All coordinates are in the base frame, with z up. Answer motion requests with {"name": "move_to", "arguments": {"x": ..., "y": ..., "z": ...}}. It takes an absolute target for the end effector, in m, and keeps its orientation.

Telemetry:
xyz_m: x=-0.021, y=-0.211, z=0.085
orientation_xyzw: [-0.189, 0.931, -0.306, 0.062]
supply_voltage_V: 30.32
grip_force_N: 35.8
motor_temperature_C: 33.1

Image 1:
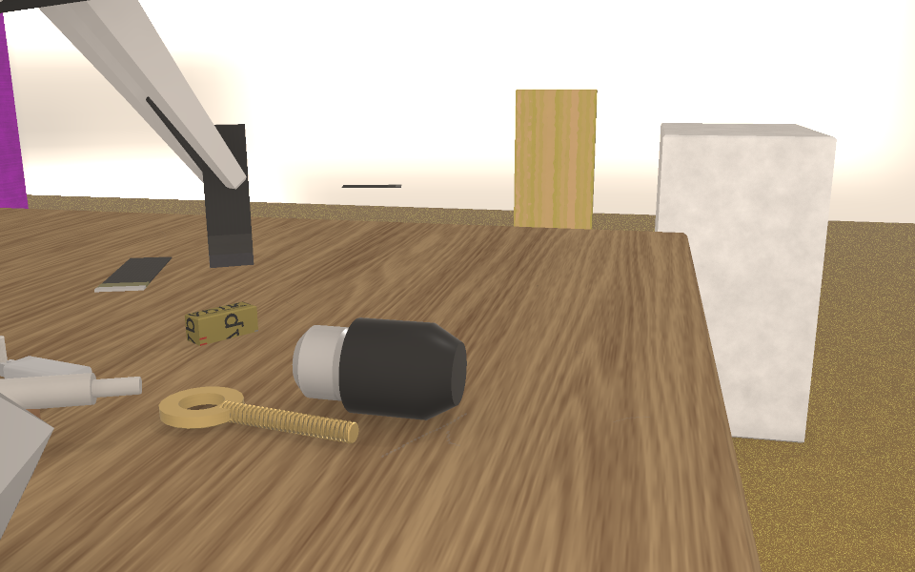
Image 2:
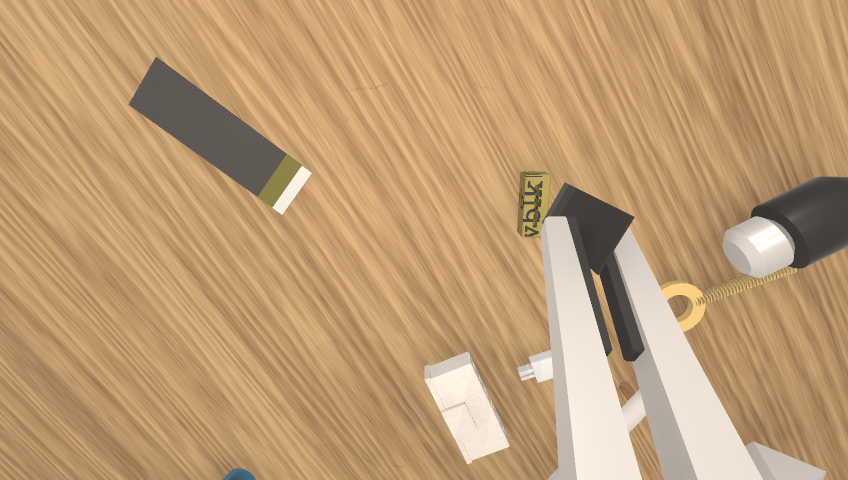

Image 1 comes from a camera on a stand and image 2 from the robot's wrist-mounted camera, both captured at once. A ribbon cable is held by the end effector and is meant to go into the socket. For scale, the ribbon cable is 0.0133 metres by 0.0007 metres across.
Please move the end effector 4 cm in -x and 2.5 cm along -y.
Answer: {"name": "move_to", "arguments": {"x": -0.061, "y": -0.236, "z": 0.085}}
